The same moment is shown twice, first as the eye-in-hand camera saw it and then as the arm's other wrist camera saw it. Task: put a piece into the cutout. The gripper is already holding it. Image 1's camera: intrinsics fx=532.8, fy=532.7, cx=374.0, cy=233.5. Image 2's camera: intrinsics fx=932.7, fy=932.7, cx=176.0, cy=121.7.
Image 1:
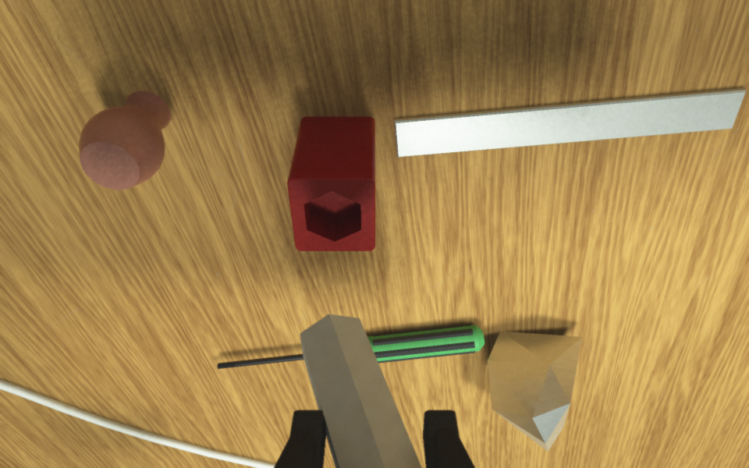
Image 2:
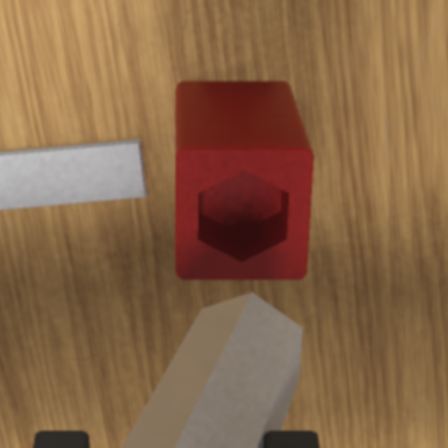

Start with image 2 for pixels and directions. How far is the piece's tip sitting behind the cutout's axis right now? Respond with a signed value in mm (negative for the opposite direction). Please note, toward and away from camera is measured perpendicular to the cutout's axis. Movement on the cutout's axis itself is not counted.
-2.7
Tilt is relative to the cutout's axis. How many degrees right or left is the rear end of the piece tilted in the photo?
19° left.
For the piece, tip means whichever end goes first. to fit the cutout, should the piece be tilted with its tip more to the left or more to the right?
left
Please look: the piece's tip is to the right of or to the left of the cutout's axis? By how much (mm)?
1.3 mm left
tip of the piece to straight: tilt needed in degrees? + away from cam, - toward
-3°
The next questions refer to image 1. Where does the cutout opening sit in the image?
(333, 217)
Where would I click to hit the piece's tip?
(329, 333)
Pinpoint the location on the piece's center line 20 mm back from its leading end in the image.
(352, 397)
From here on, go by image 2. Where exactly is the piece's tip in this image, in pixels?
(252, 339)
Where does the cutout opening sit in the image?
(243, 216)
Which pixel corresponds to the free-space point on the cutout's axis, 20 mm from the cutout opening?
(250, 268)
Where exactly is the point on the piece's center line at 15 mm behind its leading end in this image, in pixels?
(225, 398)
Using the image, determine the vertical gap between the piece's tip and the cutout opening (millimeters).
45.6
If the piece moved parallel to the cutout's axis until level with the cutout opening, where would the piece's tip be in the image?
(234, 205)
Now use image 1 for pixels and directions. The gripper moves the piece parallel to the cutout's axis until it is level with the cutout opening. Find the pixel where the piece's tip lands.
(338, 223)
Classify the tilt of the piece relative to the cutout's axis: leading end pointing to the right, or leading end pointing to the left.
left
